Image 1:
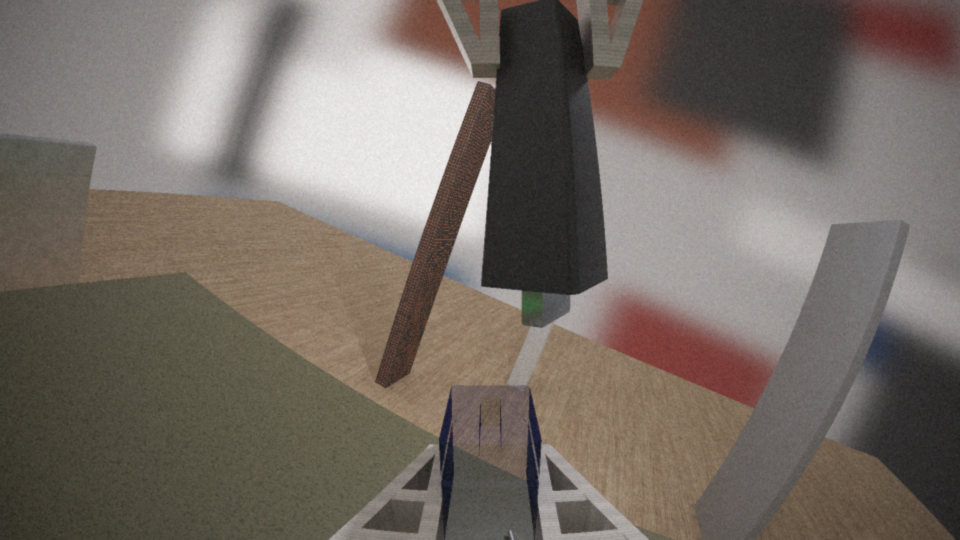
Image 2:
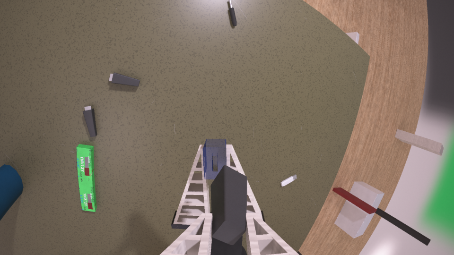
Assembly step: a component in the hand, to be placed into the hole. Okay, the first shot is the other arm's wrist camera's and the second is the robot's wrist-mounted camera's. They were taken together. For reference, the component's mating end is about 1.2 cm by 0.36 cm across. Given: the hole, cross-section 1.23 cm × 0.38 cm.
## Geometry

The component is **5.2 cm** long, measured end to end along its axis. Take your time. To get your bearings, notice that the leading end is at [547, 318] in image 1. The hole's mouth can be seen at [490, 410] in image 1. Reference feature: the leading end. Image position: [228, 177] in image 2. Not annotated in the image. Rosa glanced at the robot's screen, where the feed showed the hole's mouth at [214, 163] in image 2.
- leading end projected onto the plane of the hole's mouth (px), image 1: [543, 415]
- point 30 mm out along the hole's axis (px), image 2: [212, 183]
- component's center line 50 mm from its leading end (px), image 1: [541, 25]

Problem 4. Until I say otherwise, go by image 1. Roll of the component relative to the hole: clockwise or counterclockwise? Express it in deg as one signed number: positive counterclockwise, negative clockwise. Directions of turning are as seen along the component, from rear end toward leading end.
-31.6

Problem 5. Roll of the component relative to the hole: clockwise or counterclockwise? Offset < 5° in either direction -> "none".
clockwise
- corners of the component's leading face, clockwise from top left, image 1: [522, 325], [551, 310], [569, 312], [542, 327]
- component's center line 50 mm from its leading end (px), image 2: [229, 230]

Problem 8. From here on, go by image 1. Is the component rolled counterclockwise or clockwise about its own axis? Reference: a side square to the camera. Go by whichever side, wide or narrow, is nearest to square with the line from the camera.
clockwise

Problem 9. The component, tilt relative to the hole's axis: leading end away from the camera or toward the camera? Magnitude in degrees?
away, 1.3°
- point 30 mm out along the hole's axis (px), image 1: [490, 245]
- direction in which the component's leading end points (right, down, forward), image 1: [0.02, 0.99, 0.14]
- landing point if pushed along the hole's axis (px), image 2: [228, 166]

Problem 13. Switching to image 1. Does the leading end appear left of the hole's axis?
no

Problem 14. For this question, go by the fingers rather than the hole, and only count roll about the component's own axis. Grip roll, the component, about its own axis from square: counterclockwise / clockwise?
clockwise

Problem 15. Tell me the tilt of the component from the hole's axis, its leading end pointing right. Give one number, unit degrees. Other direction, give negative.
0.7

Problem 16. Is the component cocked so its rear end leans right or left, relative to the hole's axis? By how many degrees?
left, 0.7°
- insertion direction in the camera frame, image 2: [-0.01, -0.20, 0.98]

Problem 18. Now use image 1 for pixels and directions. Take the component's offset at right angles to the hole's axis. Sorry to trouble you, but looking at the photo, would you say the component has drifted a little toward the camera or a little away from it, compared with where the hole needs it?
toward
